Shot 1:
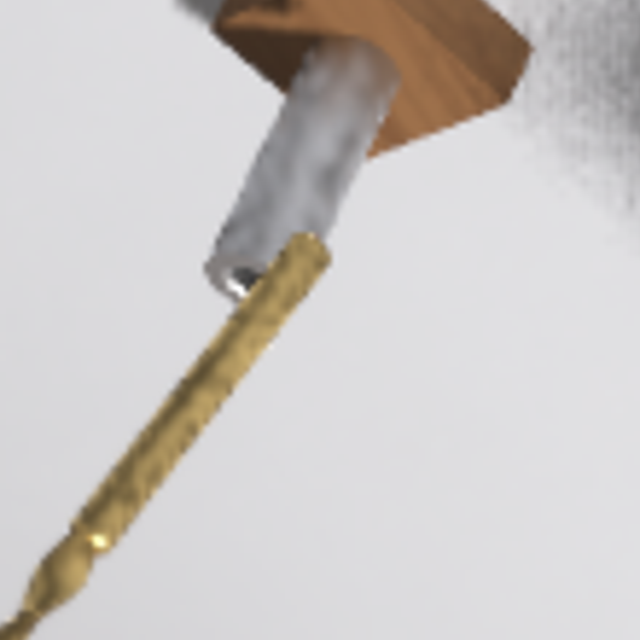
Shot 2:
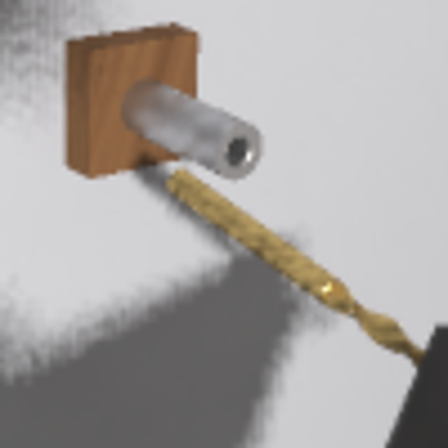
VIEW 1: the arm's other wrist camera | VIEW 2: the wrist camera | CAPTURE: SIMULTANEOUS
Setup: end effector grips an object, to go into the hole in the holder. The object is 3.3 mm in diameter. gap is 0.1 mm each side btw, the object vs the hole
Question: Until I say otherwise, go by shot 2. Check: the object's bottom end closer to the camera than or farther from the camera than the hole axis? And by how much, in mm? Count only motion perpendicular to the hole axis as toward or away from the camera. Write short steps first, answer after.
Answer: Shot 2: leading end at [176, 179], hole at [239, 151]
Shot 1: leading end at [313, 246], hole at [249, 284]
Let g be the gap along the axis, d the offset away from shot 2's camera, and s the offset downward in shot 2
s ≈ 6.3 mm
In shot 2 it looks -5.3 mm out along the axis: 0.68 g + 0.73 d - 0.02 s = -5.3
In shot 1 it looks 2.8 mm across the axis (right is positive): -0.84 d - 0.54 s = 2.8
Solving: g = 0.3 mm, d = -7.4 mm
Answer: closer, 7.4 mm

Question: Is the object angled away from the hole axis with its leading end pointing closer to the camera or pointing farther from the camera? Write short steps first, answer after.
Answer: If it were straight, the object would be seen about 42° from end-on
It's seen about 51° from end-on
Its tail end leans 51 - 42 = 9° farther from the camera, so its leading end points closer to the camera
Answer: closer

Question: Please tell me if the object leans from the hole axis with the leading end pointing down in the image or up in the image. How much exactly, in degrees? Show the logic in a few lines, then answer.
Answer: Leading end at [176, 179]
30 mm back along its center line: [351, 306]
If it were straight, that would be at [345, 267]
The difference has a component of 33.3 px down in the image
At about 9.34 px/mm, that's 33.3 / 9.34 = 3.6 mm
Its tail end leans asin(3.6 / 30) = 7° that way, so its leading end points up in the image
Answer: up, 7°

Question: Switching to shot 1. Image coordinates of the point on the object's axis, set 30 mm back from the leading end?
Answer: [60, 576]

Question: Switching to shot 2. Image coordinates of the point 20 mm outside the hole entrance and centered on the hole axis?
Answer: [349, 204]

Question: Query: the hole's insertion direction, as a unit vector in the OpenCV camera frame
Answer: [-0.65, -0.39, 0.65]

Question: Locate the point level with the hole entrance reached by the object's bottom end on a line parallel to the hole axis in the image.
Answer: [174, 178]

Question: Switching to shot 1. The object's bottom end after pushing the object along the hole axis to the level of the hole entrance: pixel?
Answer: [316, 242]

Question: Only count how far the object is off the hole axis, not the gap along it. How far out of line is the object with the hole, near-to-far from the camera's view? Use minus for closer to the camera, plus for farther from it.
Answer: -9.3 mm

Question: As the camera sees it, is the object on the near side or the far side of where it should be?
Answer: the near side
